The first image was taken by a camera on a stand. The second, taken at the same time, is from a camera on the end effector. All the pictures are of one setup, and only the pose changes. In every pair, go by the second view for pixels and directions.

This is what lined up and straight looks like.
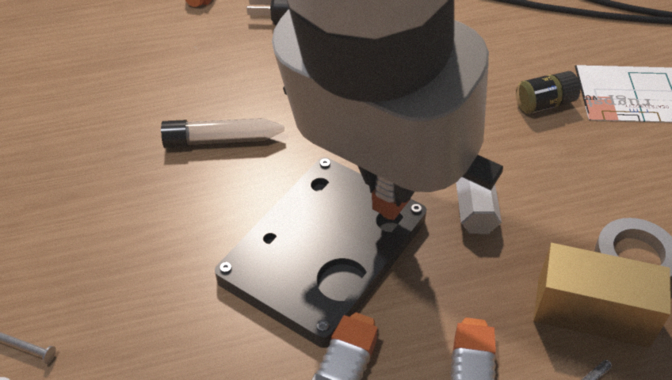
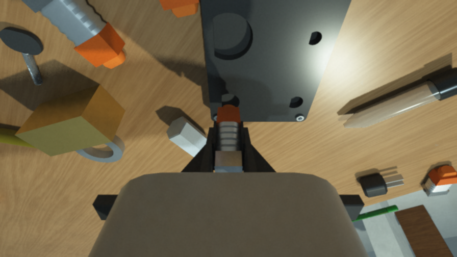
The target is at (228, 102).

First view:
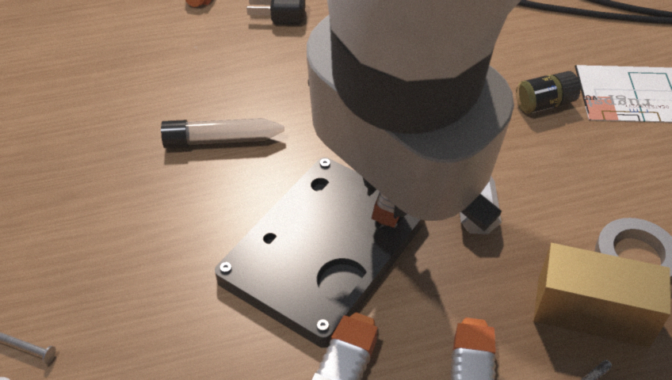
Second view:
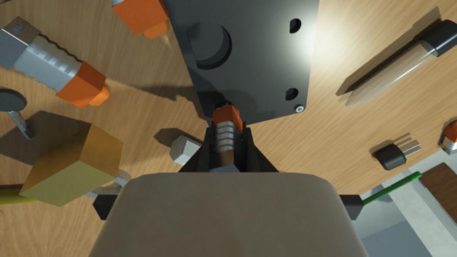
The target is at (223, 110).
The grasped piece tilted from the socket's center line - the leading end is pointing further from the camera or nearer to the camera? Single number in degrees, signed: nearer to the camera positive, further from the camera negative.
0.4
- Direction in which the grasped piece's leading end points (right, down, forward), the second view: [0.00, -0.75, 0.66]

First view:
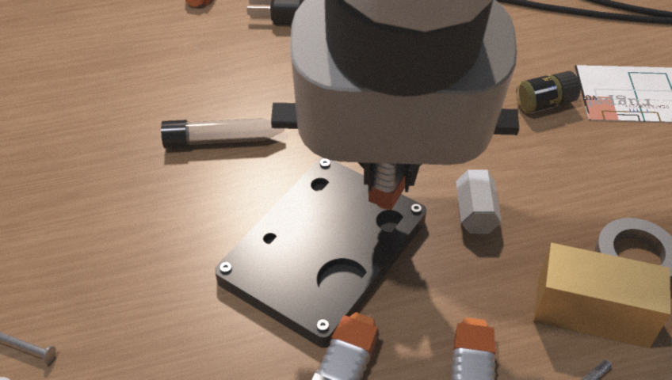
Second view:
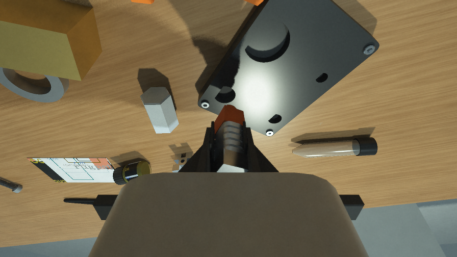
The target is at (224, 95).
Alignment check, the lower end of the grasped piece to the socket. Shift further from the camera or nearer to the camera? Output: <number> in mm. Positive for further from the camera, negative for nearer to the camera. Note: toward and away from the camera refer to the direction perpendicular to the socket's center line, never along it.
-2
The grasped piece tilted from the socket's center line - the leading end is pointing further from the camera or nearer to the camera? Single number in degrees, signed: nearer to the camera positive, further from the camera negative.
0.0
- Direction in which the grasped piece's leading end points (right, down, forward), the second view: [0.00, -0.75, 0.66]

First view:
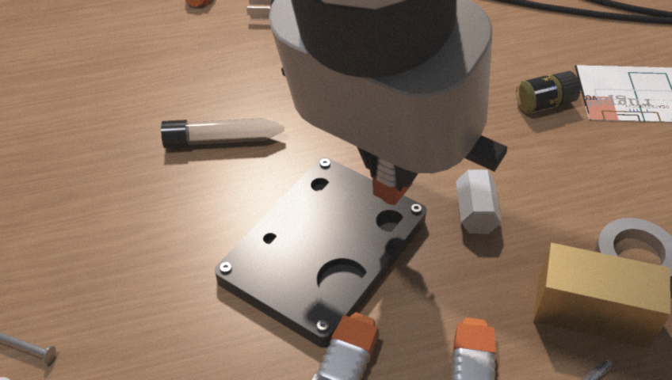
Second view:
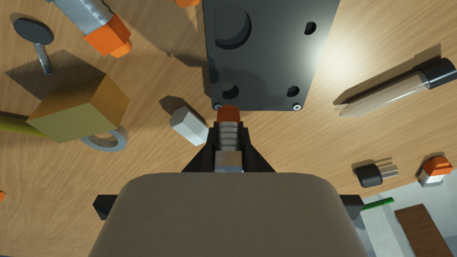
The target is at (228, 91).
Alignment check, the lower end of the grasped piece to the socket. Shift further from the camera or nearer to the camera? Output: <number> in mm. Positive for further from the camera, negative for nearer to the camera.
0
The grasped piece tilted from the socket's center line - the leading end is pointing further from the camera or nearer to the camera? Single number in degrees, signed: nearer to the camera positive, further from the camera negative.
-0.1
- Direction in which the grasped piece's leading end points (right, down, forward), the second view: [0.00, -0.75, 0.66]

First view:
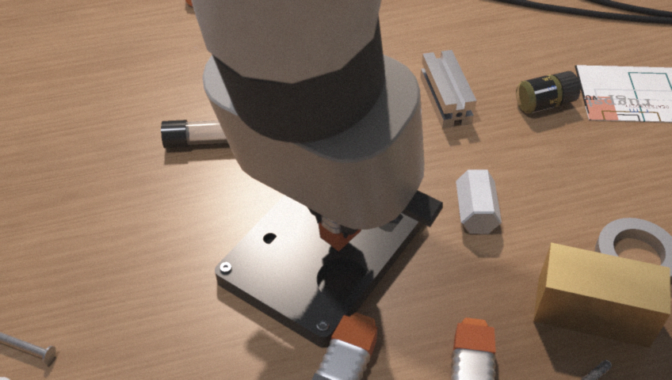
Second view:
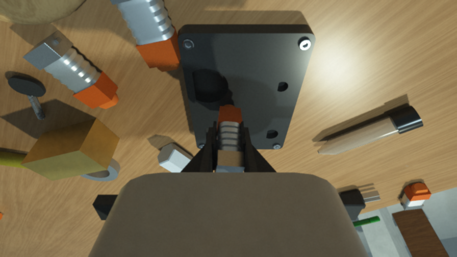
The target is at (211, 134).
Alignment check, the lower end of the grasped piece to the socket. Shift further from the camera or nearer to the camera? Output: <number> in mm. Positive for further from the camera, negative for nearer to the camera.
30
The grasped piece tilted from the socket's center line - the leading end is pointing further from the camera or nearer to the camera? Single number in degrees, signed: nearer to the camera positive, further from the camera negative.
0.0
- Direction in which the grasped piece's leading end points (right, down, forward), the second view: [0.00, -0.75, 0.66]
